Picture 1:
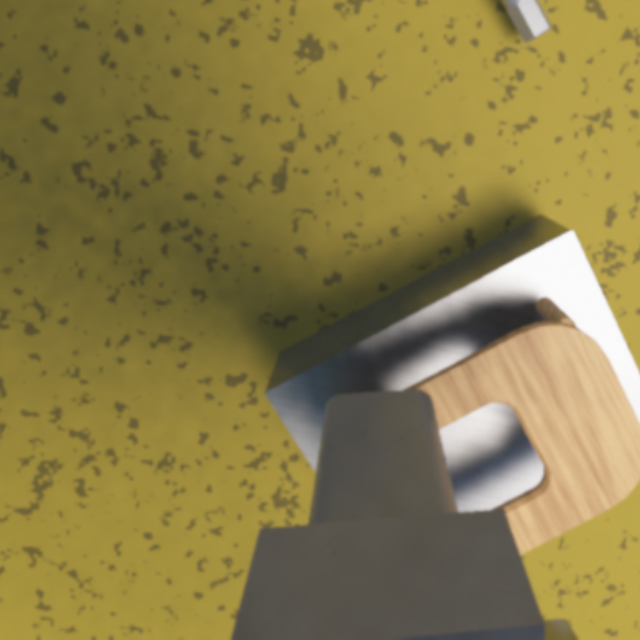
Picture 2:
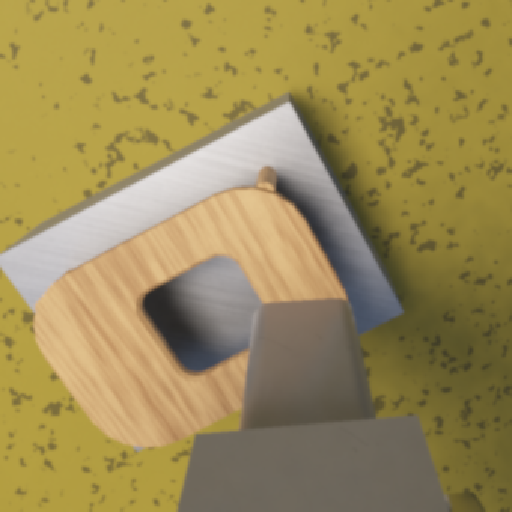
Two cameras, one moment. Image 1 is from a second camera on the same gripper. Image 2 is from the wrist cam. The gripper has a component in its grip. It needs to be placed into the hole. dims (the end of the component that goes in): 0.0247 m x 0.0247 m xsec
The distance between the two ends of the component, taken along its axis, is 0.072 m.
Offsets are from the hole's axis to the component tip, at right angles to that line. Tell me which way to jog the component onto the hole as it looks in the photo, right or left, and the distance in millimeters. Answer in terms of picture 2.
Left, 24.4 millimeters

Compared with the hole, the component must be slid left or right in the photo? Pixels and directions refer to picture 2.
Left

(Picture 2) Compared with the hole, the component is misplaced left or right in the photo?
Right

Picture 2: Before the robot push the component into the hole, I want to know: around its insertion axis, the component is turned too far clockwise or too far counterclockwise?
Too far clockwise

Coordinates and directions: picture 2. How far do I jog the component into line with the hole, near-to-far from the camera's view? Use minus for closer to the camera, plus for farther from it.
-5.0 mm

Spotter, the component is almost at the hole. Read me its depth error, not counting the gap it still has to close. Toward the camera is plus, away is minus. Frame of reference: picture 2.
-5.0 mm
